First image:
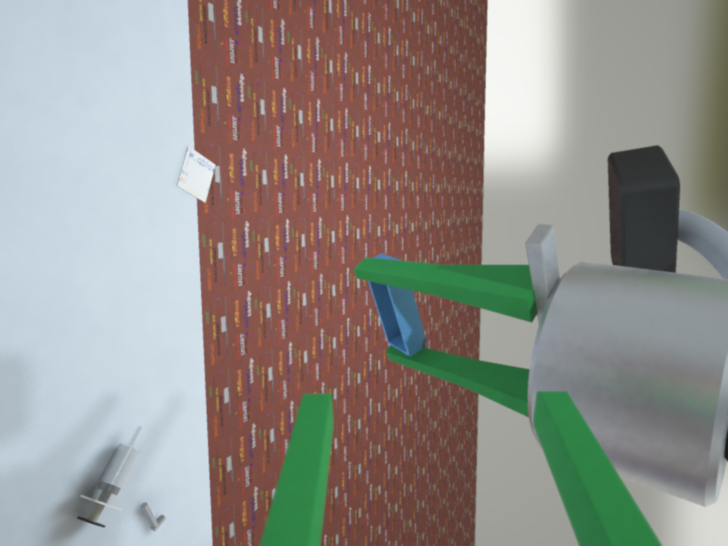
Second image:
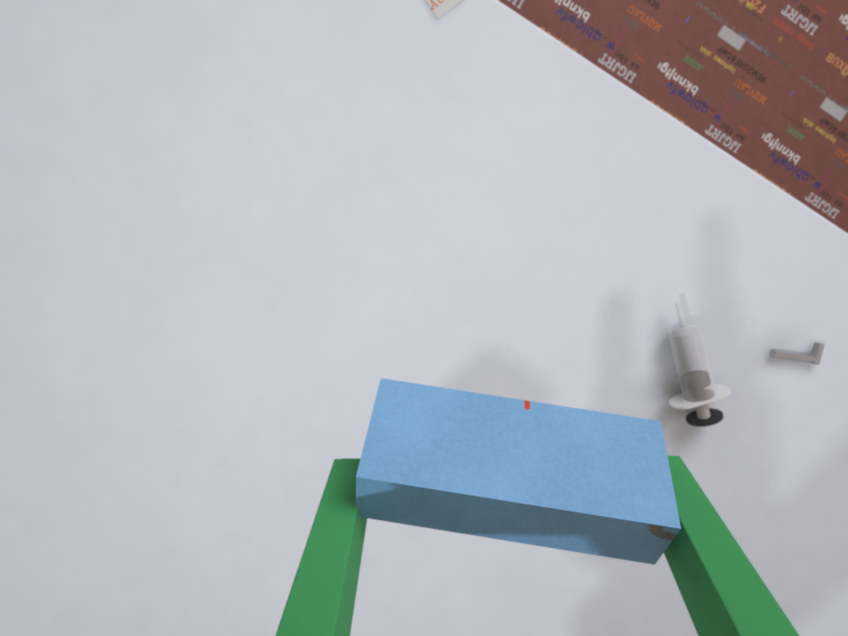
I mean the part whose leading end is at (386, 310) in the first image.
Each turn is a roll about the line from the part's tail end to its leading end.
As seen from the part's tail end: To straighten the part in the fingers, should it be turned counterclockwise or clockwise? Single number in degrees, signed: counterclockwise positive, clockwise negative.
7
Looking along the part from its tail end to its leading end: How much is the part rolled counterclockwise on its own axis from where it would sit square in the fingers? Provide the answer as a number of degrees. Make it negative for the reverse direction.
-7
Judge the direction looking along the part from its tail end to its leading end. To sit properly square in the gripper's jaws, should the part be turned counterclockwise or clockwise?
Counterclockwise
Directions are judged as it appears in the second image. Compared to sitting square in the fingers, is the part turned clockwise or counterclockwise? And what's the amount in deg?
7° clockwise
